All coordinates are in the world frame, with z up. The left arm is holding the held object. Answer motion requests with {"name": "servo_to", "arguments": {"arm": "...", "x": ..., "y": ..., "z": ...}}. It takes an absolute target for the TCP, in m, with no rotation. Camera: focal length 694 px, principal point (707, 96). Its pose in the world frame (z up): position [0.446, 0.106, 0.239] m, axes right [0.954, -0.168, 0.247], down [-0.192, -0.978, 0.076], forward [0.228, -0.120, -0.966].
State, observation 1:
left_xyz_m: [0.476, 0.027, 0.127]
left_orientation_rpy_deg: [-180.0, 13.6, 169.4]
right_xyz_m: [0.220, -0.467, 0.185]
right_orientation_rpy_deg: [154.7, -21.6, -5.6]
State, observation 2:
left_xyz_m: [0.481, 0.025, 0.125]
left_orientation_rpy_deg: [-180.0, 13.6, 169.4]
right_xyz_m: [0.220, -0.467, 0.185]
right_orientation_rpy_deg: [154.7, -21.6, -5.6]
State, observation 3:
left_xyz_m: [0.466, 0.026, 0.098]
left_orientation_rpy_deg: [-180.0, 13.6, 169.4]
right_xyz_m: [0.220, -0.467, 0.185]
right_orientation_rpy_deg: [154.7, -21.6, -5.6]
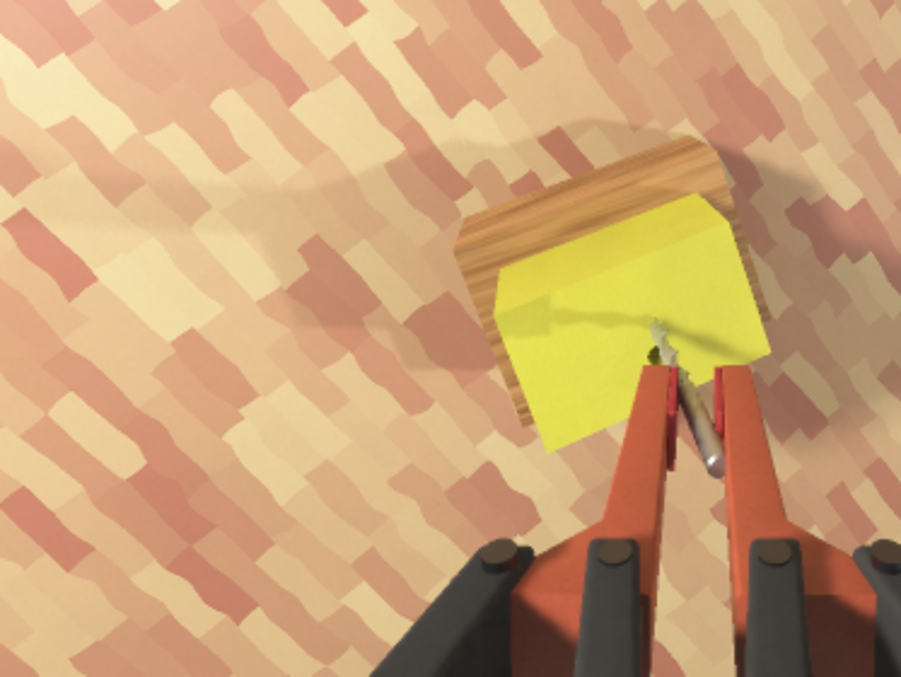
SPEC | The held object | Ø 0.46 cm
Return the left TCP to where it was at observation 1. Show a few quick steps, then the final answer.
Now at [0.466, 0.026, 0.098]
Move by [0.010, 0.001, 0.029]
x: 0.466 + 0.010 = 0.476
y: 0.026 + 0.001 = 0.027
z: 0.098 + 0.029 = 0.127
So: {"name": "servo_to", "arguments": {"arm": "left", "x": 0.476, "y": 0.027, "z": 0.127}}
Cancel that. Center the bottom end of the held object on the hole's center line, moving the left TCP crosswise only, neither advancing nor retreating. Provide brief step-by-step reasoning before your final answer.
Now at [0.466, 0.026, 0.098]
Move by [-0.001, -0.009, 0.000]
x: 0.466 - 0.001 = 0.465
y: 0.026 - 0.009 = 0.017
z: 0.098 + 0.000 = 0.098
So: {"name": "servo_to", "arguments": {"arm": "left", "x": 0.465, "y": 0.017, "z": 0.098}}
